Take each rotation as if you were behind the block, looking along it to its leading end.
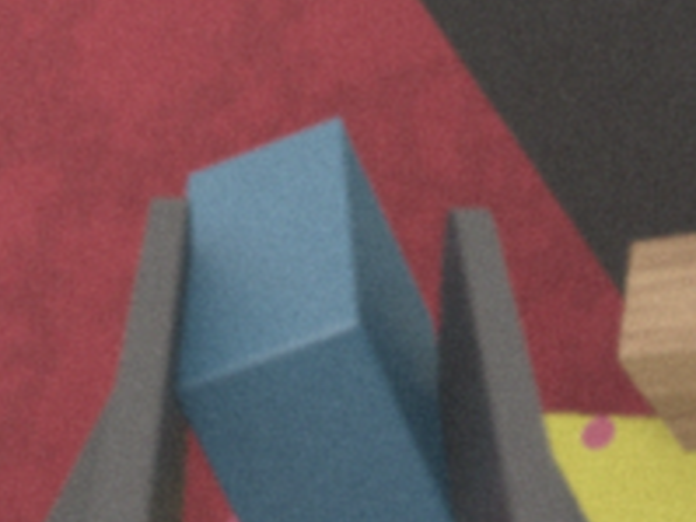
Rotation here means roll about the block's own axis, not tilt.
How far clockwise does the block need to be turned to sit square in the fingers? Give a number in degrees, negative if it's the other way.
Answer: 24
